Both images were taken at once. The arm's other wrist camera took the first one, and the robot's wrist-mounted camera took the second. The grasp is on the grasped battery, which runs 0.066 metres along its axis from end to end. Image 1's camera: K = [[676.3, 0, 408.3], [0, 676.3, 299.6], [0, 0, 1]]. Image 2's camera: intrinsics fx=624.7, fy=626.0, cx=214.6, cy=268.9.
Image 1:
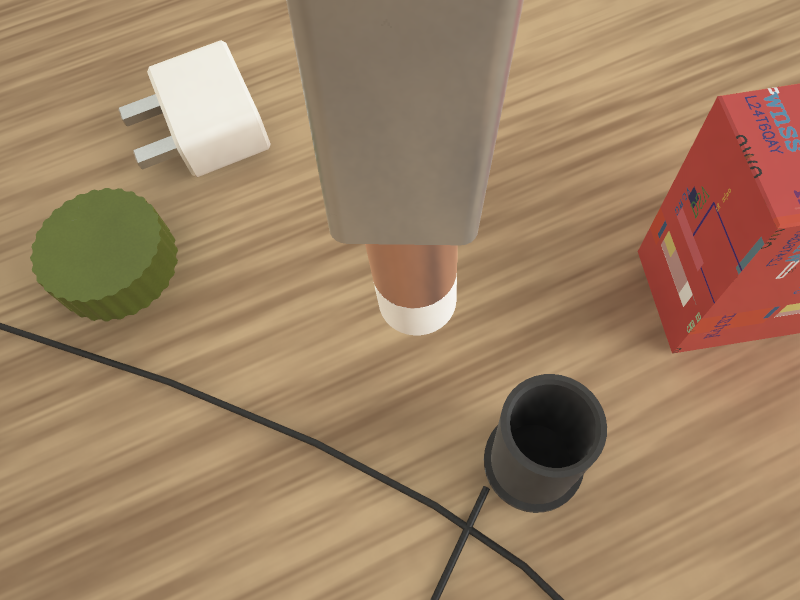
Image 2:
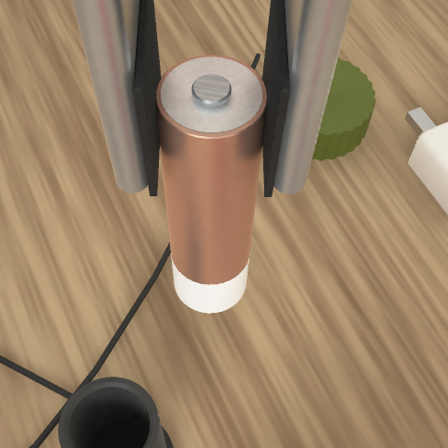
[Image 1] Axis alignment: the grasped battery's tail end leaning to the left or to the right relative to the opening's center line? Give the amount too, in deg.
0°
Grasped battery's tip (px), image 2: (210, 280)
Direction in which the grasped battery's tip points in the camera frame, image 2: [-0.01, 0.48, 0.88]
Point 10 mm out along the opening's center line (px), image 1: (559, 412)
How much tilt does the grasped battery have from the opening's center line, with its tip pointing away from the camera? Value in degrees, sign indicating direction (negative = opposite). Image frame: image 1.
0
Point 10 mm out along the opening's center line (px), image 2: (103, 414)
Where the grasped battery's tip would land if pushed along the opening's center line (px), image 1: (420, 328)
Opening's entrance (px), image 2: (108, 425)
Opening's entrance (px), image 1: (553, 424)
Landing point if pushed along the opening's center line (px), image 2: (210, 309)
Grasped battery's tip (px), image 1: (417, 300)
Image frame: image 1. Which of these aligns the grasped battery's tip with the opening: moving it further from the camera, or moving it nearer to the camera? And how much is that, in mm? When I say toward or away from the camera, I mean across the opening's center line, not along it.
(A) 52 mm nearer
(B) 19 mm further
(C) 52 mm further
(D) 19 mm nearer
D
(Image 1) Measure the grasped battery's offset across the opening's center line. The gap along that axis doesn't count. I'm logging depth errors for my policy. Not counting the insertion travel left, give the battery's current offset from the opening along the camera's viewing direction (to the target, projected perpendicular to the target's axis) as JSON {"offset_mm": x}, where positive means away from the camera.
{"offset_mm": 19}
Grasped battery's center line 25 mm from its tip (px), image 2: (210, 227)
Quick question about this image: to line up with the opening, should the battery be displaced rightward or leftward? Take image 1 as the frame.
It should be displaced rightward.
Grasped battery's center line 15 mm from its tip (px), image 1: (414, 270)
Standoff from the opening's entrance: 17 mm
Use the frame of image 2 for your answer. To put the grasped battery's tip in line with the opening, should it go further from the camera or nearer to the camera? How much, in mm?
26 mm nearer
